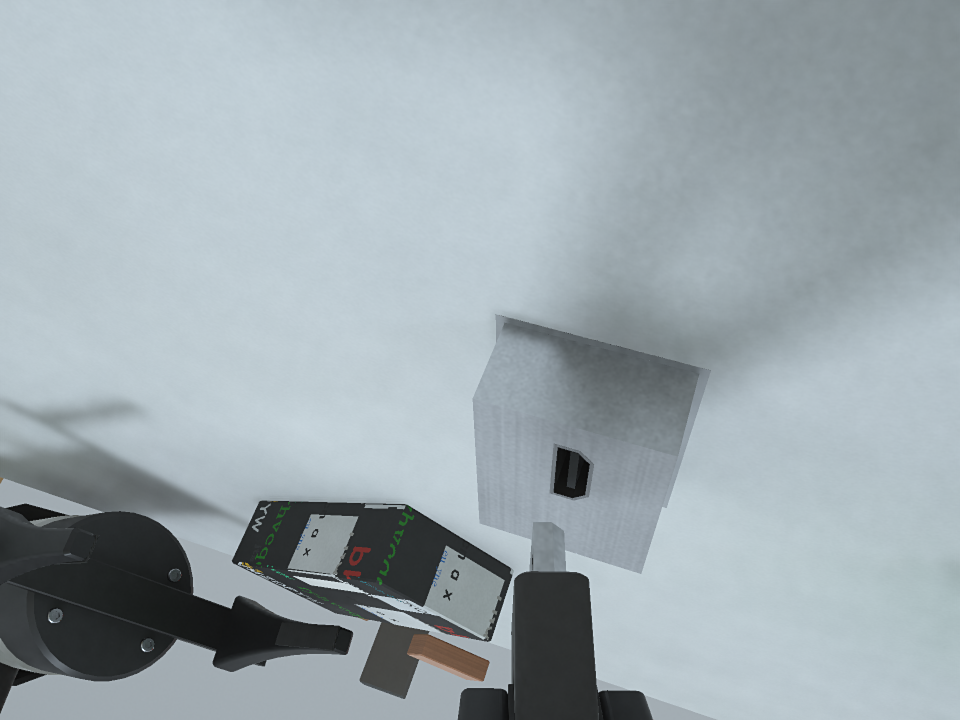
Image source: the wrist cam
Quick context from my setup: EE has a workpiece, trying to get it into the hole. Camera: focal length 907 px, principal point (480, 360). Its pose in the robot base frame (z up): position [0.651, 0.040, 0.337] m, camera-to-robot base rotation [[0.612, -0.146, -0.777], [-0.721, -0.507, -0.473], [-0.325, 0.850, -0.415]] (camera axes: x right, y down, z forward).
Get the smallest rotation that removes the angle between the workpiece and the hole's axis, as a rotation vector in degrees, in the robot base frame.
[-7, -18, 3]
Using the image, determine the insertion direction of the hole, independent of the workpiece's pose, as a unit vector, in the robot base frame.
[-0.10, -0.10, -0.99]
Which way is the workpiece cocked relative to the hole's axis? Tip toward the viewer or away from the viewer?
Away
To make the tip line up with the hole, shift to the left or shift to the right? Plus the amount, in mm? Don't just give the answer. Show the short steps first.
Tip at (546, 547), hole at (571, 475)
Gap along the axis ≈ 12.7 mm
Pushed straight in, it lands at (570, 474)
Its miss has a component of 1.2 px to the left
Scale that way ≈ 6.56 px/mm
Offset = 1.2 / 6.56 = 0.2 mm
=> Right, 0.2 mm
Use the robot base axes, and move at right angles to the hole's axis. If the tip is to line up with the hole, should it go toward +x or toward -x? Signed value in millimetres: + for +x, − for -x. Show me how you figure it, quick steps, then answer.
Move to the right ≈ 0.2 mm, along [0.63, -0.77, 0.01]
Move away from the viewer ≈ 0.2 mm, along [-0.77, -0.63, 0.15]
x: 0.2 × 0.63 + 0.2 × -0.77 = 0.0 mm
=> 0.0
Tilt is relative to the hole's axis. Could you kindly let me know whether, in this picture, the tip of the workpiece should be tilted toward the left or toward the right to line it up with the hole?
The tip should be tilted toward the right.
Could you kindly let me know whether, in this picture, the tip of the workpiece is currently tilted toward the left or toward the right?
The tip is tilted toward the left.
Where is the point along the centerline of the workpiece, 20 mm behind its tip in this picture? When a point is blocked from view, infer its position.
(551, 680)
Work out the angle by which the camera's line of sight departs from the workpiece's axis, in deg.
59 degrees
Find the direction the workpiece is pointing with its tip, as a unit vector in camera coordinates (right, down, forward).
[0.02, -0.73, 0.68]
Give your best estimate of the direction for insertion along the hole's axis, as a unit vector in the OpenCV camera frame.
[0.33, -0.77, 0.54]
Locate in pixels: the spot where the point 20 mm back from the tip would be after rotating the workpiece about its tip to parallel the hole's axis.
(502, 679)
